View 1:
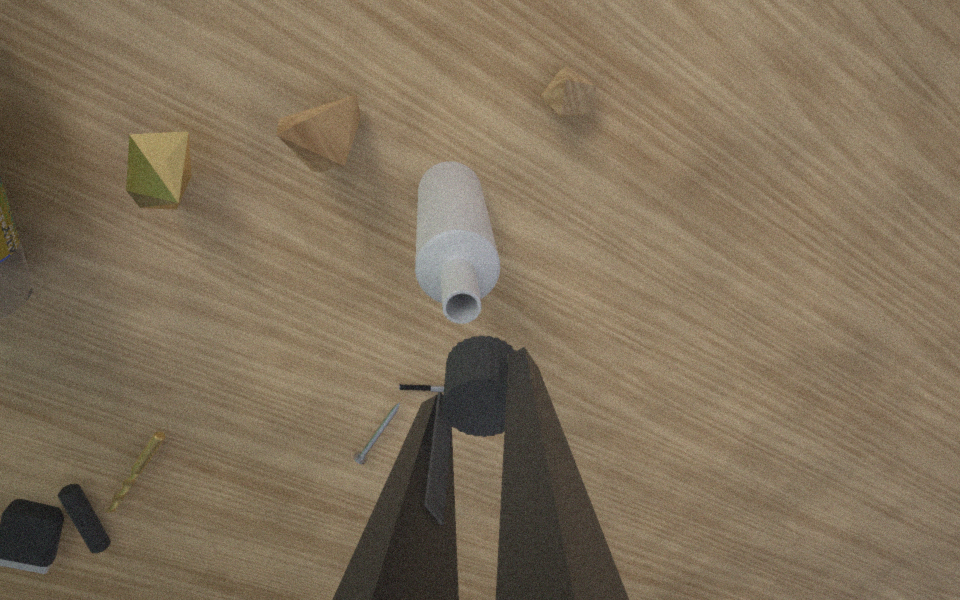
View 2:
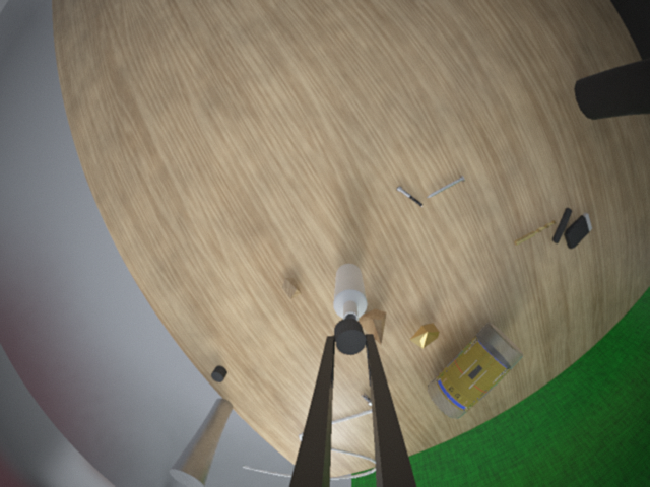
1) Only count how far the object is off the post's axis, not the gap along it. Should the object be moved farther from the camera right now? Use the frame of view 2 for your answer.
Yes

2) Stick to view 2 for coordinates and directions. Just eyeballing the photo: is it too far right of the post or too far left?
It's too far left.

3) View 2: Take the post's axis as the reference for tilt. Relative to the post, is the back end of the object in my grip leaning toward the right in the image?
Yes
